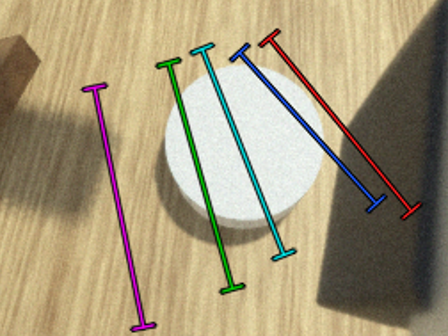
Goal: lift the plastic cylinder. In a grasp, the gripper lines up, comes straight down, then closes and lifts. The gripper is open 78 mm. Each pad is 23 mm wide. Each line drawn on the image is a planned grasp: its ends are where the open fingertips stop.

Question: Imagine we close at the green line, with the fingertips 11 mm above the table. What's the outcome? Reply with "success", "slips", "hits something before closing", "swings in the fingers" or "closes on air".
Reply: success
